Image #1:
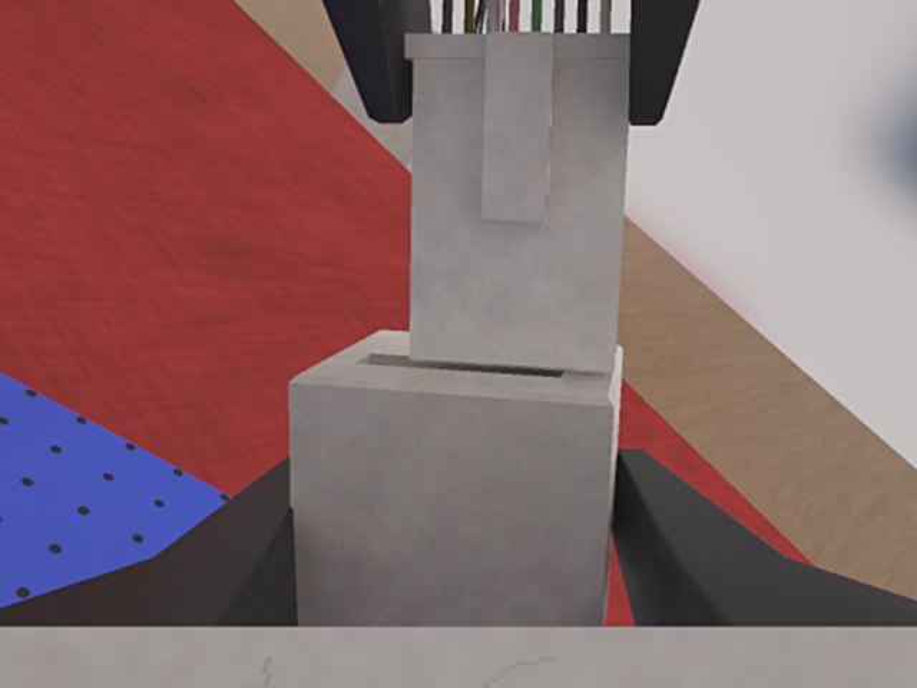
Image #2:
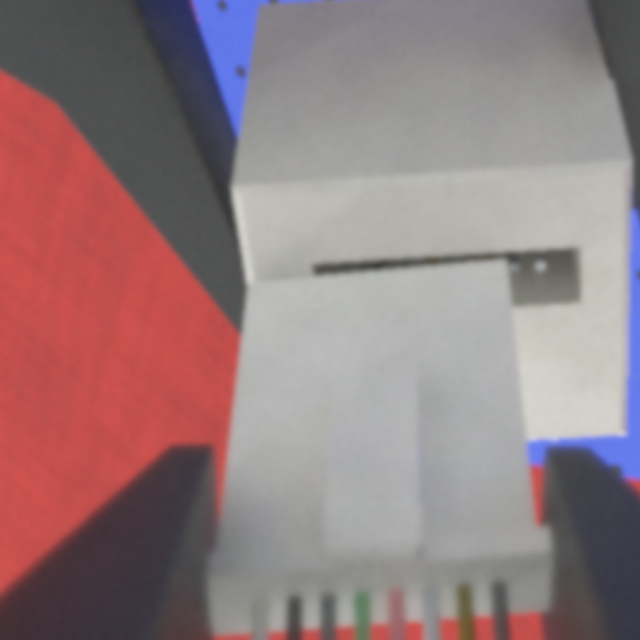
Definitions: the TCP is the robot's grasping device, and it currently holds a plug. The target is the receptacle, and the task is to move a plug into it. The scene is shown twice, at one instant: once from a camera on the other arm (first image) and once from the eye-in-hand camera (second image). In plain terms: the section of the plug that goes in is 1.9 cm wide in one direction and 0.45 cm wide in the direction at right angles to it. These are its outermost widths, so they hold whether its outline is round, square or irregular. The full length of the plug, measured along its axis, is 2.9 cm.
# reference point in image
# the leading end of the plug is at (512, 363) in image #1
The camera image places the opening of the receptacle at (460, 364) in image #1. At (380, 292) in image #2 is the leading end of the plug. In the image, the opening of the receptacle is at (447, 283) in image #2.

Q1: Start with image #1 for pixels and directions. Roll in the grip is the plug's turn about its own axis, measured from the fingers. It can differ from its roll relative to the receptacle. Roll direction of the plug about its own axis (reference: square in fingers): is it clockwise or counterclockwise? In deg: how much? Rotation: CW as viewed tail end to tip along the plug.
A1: counterclockwise, 7°
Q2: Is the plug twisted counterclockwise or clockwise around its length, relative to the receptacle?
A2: counterclockwise
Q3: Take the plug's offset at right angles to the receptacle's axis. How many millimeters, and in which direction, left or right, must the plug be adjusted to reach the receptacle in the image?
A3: 5 mm, left
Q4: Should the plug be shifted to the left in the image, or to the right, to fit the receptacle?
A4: It should be shifted to the left.
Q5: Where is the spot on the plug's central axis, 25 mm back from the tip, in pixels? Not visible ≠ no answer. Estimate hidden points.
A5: (522, 88)
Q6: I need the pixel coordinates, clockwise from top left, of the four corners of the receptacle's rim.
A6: (353, 363), (370, 353), (566, 366), (561, 377)
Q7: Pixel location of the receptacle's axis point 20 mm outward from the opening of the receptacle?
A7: (465, 150)
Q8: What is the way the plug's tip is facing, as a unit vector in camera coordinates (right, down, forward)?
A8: [-0.03, 0.98, 0.19]
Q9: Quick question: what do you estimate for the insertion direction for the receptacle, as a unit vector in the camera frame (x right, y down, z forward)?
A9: [-0.03, 0.98, 0.19]
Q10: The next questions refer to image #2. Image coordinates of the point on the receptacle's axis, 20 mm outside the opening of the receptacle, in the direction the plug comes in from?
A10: (458, 471)
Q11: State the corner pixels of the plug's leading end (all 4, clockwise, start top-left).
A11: (248, 280), (506, 257), (510, 305), (258, 327)
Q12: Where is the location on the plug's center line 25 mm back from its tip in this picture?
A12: (379, 540)
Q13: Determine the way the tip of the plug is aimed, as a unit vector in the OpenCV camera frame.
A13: [0.00, -0.59, 0.81]
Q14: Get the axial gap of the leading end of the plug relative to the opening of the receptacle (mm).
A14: 0 mm
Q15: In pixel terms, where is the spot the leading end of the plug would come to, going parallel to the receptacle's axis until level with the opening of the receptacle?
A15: (380, 289)
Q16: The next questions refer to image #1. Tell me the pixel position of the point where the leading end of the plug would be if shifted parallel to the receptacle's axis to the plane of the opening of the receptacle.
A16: (512, 368)
